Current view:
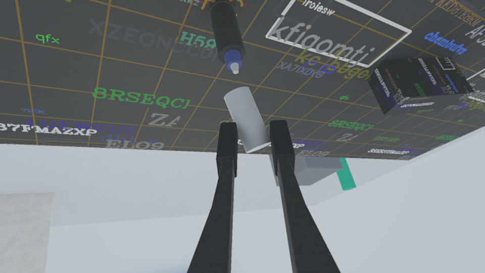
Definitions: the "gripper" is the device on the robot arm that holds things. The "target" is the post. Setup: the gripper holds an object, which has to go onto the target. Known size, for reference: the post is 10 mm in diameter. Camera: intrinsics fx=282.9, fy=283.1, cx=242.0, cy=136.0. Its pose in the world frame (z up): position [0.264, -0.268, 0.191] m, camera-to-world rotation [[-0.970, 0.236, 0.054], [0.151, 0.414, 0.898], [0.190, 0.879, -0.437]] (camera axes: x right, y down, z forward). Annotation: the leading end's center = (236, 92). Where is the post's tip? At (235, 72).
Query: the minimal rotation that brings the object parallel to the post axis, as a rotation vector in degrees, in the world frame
[17, 9, 0]
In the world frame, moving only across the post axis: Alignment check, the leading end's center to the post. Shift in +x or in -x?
-x
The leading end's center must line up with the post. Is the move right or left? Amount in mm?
Right, 2.4 mm
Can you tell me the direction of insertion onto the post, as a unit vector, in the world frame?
[0.00, 0.00, -1.00]
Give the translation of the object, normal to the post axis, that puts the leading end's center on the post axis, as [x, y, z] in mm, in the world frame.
[-2.4, -0.1, 0.0]
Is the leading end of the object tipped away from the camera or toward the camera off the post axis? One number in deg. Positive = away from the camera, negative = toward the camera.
-17
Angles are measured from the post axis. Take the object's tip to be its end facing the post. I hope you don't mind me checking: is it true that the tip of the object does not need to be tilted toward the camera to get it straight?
Yes
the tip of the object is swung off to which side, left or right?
left
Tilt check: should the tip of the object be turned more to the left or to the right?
right
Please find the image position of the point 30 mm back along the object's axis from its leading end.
(256, 141)
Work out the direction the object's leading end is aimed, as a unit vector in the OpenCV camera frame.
[-0.37, -0.91, 0.16]
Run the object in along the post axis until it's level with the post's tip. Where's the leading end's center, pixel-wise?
(231, 73)
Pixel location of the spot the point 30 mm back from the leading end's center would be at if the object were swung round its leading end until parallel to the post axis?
(246, 139)
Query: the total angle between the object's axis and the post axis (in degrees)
19°
